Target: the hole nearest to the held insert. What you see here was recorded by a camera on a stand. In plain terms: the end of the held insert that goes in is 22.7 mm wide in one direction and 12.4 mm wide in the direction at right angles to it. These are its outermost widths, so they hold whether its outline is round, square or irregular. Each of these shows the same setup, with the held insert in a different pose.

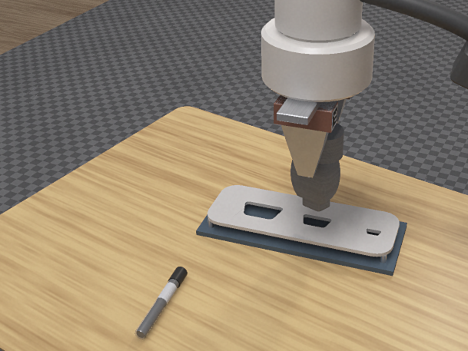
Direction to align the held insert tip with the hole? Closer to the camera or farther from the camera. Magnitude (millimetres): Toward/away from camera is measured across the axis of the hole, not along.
farther, 7.1 mm
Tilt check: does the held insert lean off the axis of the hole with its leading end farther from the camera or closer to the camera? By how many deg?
0.0 degrees
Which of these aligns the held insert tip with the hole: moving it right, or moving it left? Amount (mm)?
right, 1.5 mm

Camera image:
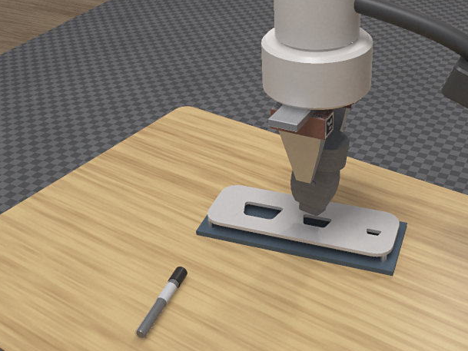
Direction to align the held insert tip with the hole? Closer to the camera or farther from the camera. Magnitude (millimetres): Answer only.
closer, 0.4 mm
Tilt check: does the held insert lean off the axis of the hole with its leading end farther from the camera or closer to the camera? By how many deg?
farther, 2.6 degrees
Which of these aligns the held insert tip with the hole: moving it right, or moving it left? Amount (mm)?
right, 4.6 mm

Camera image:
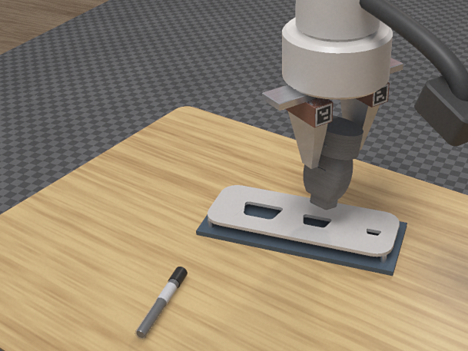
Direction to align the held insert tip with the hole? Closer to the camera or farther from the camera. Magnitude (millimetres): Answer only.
closer, 2.5 mm
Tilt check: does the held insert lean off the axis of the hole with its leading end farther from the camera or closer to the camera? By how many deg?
closer, 5.9 degrees
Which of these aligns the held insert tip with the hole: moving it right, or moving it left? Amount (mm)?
left, 4.3 mm

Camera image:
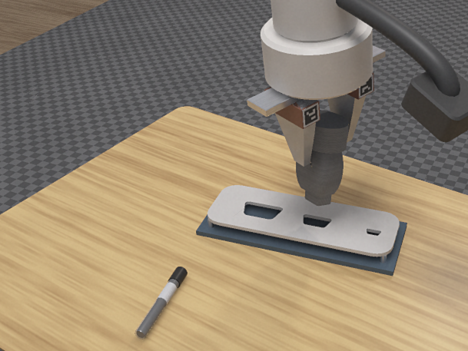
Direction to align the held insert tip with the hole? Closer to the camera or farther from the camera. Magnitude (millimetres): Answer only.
0.0 mm
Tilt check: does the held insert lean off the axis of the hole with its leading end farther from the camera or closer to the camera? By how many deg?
closer, 7.6 degrees
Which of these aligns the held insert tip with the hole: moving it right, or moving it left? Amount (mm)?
right, 0.1 mm

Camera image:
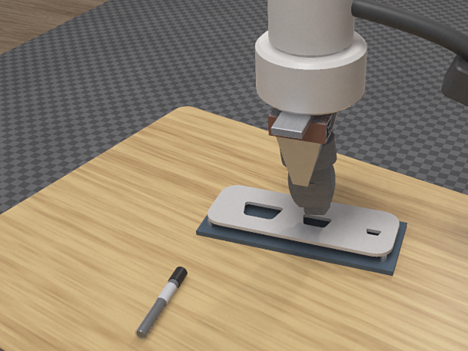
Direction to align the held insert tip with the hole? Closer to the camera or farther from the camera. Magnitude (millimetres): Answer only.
closer, 0.1 mm
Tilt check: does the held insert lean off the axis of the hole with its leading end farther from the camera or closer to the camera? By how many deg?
farther, 2.6 degrees
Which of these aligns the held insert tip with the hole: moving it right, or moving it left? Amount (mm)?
right, 0.1 mm

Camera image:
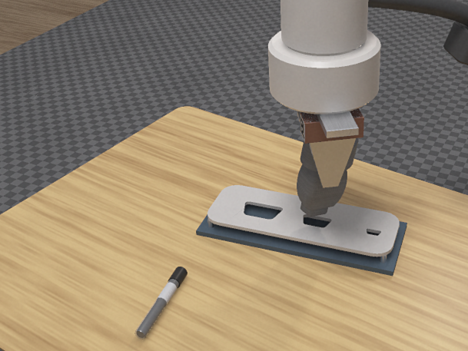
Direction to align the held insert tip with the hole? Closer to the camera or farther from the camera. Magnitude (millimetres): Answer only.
farther, 1.8 mm
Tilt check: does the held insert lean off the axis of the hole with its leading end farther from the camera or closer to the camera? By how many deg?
farther, 2.3 degrees
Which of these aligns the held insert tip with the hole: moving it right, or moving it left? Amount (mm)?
right, 1.1 mm

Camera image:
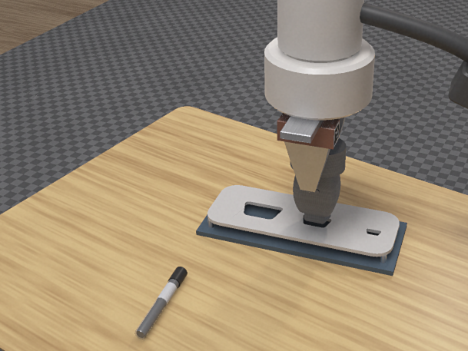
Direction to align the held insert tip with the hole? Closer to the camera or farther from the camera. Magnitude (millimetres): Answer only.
0.0 mm
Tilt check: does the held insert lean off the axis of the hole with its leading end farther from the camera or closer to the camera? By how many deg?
0.0 degrees
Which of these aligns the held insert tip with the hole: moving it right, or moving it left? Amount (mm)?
0.0 mm

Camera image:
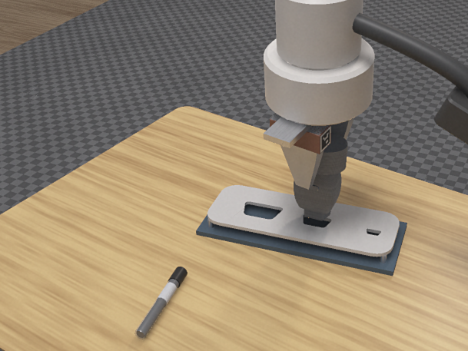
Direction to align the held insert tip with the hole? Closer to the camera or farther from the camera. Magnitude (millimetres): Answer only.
closer, 5.1 mm
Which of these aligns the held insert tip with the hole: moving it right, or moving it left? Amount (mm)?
right, 0.4 mm
